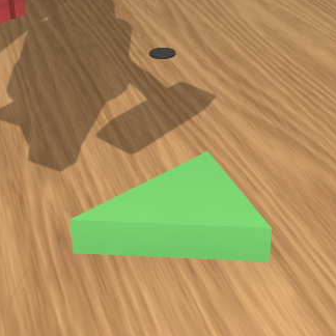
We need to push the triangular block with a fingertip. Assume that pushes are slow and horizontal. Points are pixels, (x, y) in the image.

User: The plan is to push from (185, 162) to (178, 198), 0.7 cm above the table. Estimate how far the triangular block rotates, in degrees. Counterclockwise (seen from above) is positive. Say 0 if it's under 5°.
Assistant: -16
